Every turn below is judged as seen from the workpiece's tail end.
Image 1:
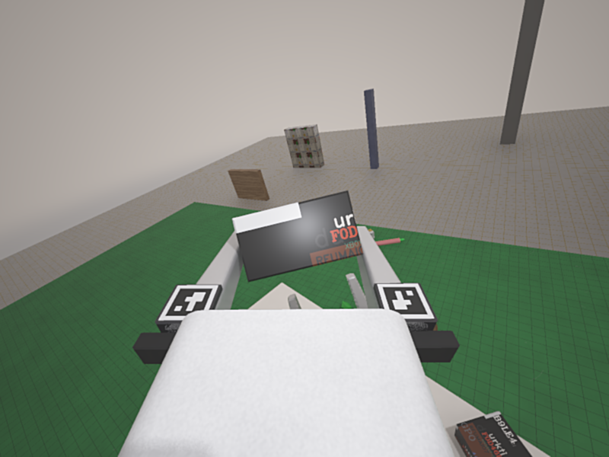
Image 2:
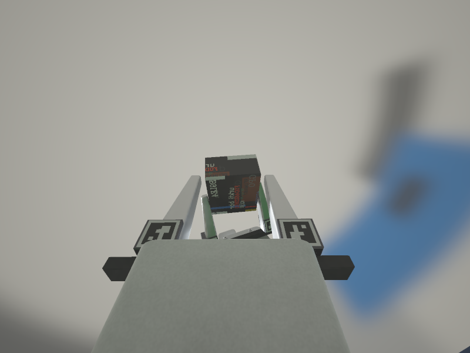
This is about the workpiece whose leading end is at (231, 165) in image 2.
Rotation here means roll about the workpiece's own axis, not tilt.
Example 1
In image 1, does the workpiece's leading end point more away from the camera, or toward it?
away
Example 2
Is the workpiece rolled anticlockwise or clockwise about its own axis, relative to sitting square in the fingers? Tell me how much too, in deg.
anticlockwise, 13°
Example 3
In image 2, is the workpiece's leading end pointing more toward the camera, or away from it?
toward
